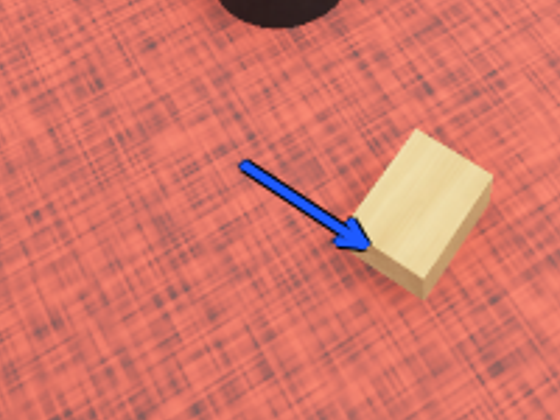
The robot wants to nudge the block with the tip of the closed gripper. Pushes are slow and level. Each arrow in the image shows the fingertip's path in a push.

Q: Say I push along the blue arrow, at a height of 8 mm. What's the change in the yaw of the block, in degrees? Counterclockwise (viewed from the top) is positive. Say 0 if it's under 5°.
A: 28
